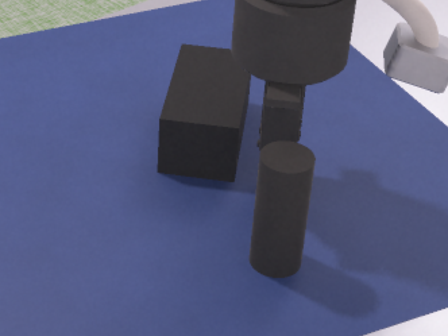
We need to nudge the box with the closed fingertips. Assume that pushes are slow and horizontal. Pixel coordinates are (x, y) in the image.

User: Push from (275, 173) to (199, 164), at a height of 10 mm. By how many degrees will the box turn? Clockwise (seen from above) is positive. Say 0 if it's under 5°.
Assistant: 32
